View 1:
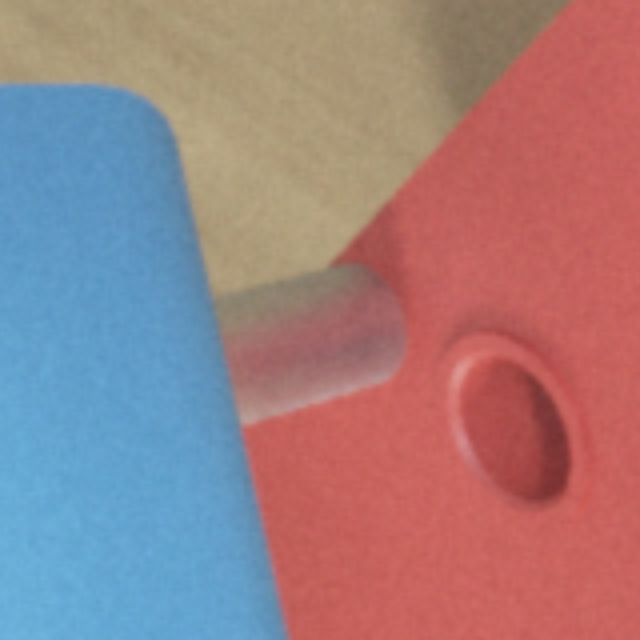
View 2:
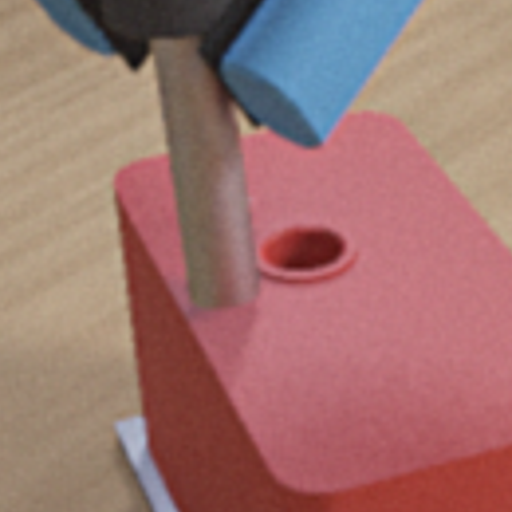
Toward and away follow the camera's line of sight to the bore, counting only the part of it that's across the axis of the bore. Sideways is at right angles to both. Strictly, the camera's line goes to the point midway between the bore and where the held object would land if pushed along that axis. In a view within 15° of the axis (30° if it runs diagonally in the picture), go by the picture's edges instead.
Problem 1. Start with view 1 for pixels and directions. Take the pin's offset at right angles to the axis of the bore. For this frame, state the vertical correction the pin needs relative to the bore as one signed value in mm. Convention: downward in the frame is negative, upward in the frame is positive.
-12.4 mm

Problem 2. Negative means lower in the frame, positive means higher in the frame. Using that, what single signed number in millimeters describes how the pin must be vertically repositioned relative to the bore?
-12.4 mm

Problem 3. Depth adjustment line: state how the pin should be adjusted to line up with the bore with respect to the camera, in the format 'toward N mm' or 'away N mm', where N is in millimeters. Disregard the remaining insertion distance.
toward 11.2 mm

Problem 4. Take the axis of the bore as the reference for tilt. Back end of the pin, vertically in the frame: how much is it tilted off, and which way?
2°, up

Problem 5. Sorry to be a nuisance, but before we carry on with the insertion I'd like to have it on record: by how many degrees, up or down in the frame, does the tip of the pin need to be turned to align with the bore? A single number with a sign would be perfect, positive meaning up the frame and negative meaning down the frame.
+2°

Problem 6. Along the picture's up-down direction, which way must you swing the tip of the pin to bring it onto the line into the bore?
Upward

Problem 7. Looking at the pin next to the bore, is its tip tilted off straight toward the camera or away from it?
Its tip is tilted off away from the camera.
